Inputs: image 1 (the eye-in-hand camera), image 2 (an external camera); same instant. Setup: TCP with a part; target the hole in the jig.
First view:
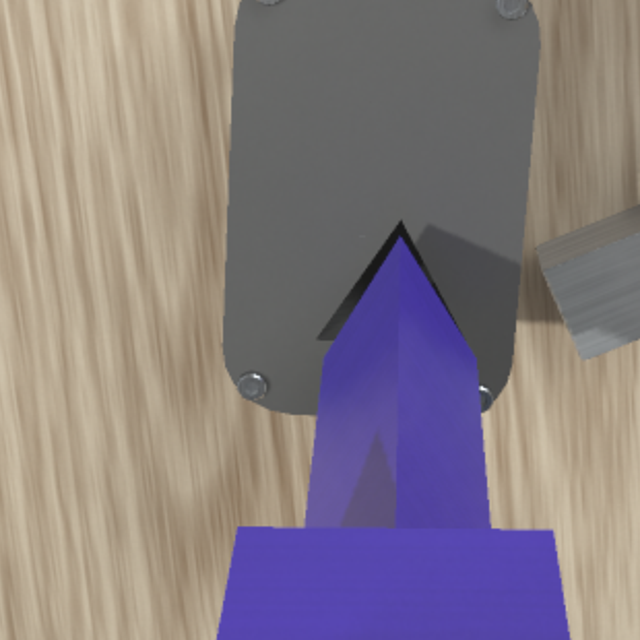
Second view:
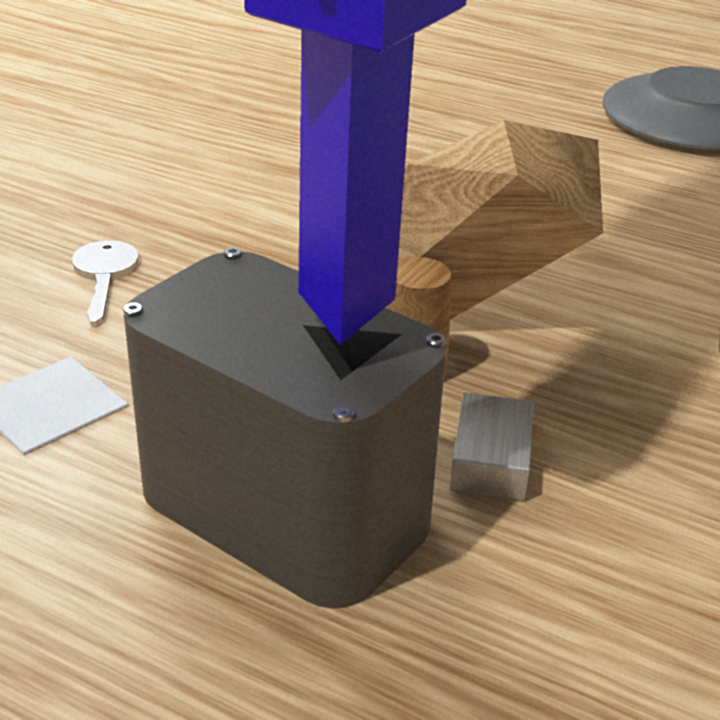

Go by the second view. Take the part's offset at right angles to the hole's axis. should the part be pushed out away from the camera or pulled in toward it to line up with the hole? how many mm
pulled in toward the camera, 1.8 mm

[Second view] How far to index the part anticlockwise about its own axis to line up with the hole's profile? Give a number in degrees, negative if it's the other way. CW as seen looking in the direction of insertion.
-3.4

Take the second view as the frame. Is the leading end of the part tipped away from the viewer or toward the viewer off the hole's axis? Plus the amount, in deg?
1.2 degrees away

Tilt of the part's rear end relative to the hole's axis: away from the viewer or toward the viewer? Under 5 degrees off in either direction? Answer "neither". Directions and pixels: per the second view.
neither

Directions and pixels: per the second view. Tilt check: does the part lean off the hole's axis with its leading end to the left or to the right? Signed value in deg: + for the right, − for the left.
-0.7
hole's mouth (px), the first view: [395, 303]
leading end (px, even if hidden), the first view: [400, 314]
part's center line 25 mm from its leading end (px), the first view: [398, 395]
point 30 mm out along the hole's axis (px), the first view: [395, 393]
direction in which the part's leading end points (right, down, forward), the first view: [0.01, -0.24, 0.97]
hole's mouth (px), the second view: [348, 345]
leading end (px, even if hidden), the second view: [344, 315]
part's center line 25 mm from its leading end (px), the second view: [348, 230]
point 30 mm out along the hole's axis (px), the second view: [351, 245]
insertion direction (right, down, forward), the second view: [-0.03, 0.82, 0.58]
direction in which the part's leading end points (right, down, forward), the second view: [-0.04, 0.80, 0.59]
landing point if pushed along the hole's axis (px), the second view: [343, 341]
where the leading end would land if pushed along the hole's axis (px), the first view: [399, 292]
